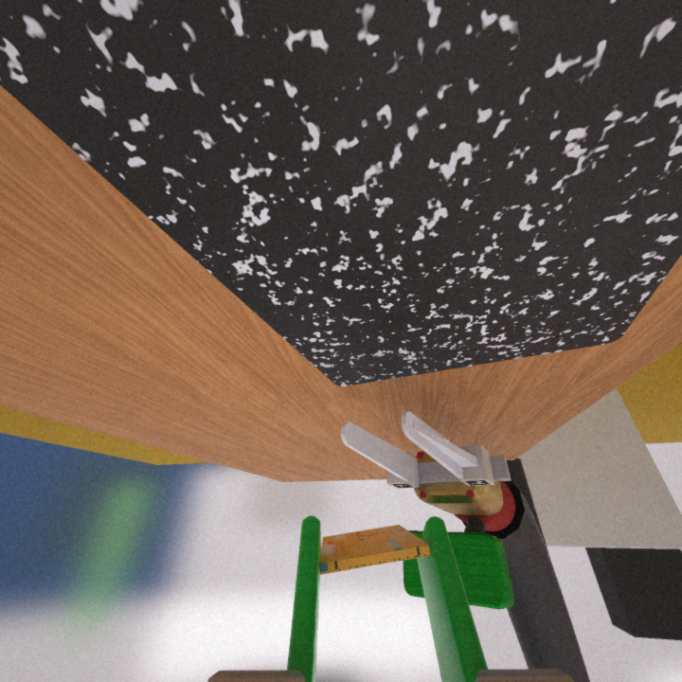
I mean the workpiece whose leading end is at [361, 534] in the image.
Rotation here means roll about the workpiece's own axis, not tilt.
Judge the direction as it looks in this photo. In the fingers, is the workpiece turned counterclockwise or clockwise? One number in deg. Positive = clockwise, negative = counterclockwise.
-8
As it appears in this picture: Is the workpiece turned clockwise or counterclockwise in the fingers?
counterclockwise
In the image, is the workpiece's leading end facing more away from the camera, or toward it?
away
